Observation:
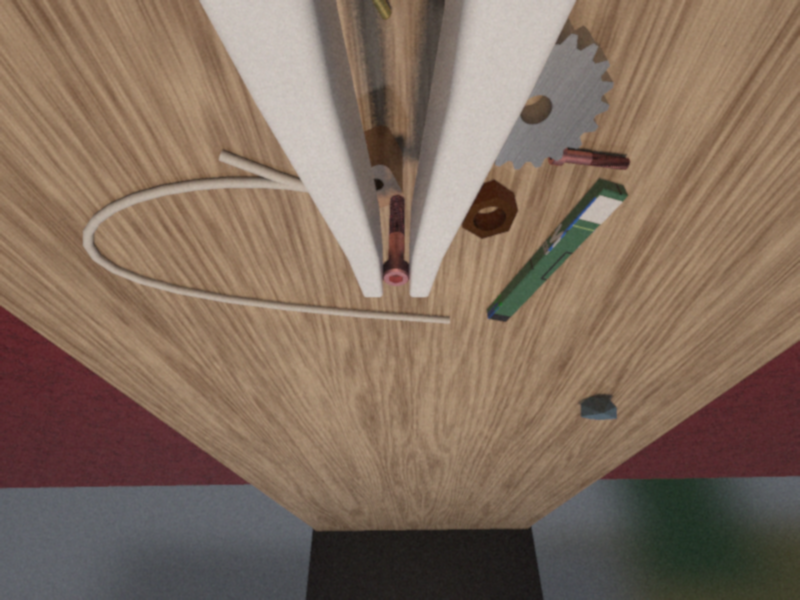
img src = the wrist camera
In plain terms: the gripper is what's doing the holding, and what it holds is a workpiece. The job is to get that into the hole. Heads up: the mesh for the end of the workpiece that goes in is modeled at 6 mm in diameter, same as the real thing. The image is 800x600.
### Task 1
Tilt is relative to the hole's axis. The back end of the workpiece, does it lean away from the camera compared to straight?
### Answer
Yes
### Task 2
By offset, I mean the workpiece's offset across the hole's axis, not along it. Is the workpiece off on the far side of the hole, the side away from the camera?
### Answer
No
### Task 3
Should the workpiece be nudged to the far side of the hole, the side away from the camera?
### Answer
Yes
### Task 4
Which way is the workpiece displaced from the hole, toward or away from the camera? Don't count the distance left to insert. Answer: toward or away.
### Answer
toward
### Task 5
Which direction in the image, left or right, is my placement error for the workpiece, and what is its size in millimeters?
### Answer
Right, 8.6 mm
